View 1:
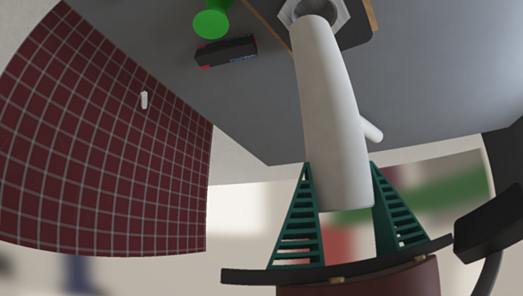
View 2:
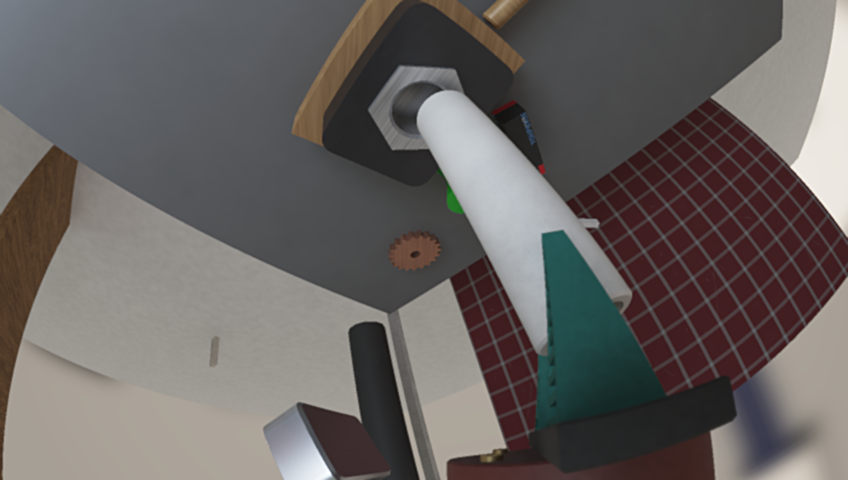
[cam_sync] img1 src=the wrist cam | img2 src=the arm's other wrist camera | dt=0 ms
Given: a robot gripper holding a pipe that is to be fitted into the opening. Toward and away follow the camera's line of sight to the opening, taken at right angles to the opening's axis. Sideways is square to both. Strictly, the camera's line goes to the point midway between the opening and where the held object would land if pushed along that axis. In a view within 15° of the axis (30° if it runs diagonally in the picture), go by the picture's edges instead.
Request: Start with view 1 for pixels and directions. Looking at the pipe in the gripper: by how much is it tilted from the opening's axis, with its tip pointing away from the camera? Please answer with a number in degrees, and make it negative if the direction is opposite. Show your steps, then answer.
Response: If it were straight, the pipe would be seen about 36° from end-on
It's seen about 38° from end-on
Its rear end leans 38 - 36 = 2° further from the camera, so its tip points nearer to the camera
So: -2
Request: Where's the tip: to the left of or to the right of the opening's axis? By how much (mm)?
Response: 8.2 mm left
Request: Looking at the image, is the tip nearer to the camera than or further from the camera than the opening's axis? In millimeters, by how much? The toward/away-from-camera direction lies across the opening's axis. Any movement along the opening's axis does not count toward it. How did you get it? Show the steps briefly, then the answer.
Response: View 1: tip at [309, 31], opening at [315, 15]
View 2: tip at [446, 117], opening at [422, 110]
Let g be the gap along the axis, d the offset away from view 1's camera, and s the offset to the right in view 1
s ≈ -8.2 mm
In view 1 it looks 11.3 mm out along the axis: 0.52 g + 0.85 d + 0.04 s = 11.3
In view 2 it looks 9.5 mm out along the axis: 0.48 g - 0.26 d - 0.84 s = 9.5
Solving: g = 9.7 mm, d = 7.8 mm
So: 7.8 mm further
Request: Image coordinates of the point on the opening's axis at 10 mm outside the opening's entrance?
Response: [317, 21]
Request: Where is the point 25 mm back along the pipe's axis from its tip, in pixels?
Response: [315, 52]
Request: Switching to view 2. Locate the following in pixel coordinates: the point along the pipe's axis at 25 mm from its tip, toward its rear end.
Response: [462, 139]
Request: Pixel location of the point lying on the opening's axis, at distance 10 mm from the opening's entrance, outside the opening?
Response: [426, 118]
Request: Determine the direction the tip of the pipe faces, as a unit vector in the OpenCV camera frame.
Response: [-0.28, -0.71, 0.65]
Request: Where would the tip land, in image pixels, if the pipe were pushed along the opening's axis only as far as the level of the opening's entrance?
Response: [441, 110]
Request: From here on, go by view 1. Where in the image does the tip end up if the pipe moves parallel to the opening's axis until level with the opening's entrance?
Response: [308, 25]
